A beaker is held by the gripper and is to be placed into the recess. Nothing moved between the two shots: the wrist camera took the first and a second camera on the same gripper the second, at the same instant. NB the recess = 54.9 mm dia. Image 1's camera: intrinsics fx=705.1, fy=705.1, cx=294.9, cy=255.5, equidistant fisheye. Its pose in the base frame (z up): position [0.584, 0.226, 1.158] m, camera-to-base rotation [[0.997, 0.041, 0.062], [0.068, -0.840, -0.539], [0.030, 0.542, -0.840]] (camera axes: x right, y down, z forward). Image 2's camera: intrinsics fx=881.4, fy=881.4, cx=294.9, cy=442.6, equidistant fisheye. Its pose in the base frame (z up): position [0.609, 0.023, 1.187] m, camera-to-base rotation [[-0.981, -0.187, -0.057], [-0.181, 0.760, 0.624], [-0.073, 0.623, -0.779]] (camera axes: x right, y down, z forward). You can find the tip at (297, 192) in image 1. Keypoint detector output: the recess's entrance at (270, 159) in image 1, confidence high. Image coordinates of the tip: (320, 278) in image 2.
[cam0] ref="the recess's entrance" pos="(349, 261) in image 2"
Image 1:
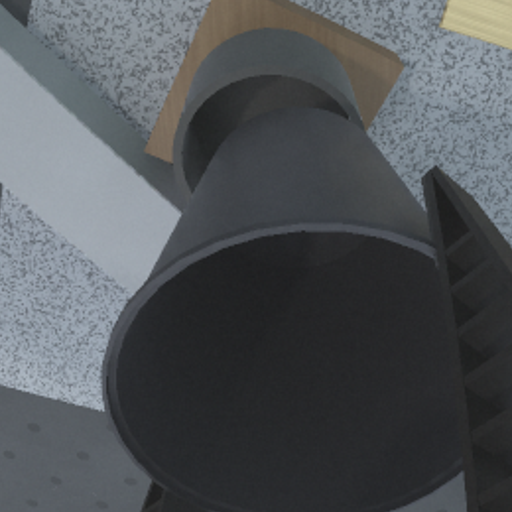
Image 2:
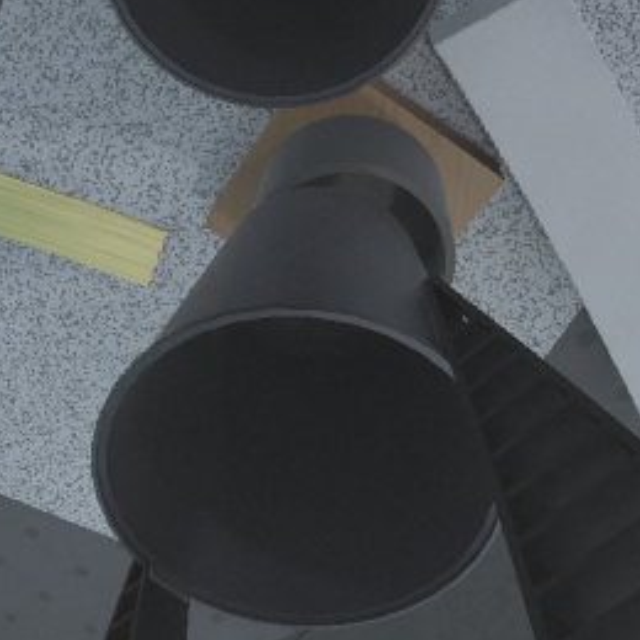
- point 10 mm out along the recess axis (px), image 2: (348, 278)
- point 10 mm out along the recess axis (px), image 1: (270, 173)

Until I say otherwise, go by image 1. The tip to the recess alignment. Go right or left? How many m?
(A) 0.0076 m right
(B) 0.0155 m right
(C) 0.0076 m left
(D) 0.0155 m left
C

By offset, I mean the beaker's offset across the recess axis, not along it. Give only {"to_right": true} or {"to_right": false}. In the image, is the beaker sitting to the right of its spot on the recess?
{"to_right": true}
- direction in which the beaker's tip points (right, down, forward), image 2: [0.07, -0.62, 0.78]
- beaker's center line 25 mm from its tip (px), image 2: (315, 326)
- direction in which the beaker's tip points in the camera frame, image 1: [-0.03, -0.54, 0.84]
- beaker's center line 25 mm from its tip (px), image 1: (300, 238)
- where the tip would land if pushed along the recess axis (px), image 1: (295, 166)

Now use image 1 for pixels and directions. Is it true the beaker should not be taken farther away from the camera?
Yes

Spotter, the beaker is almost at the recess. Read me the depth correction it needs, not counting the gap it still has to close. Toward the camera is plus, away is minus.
+2.8 mm
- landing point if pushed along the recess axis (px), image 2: (323, 249)
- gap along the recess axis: 0.0172 m
